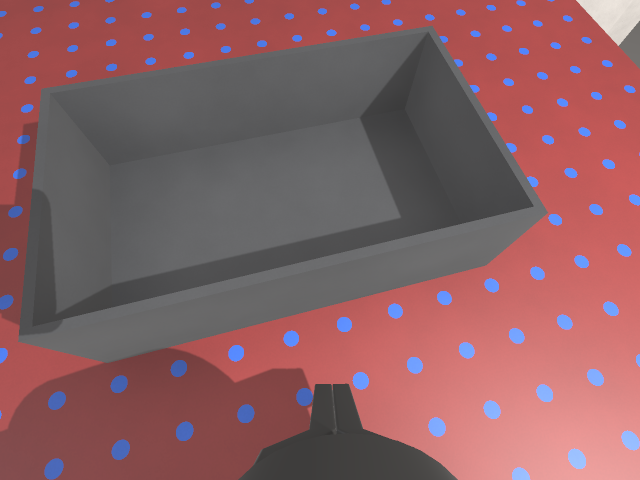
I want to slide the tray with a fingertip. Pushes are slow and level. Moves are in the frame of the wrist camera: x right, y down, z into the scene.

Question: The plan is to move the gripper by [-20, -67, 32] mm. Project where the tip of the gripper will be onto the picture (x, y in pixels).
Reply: [288, 233]

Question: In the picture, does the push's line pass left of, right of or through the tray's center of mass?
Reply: Through it

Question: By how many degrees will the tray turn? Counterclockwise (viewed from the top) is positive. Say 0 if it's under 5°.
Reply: 0
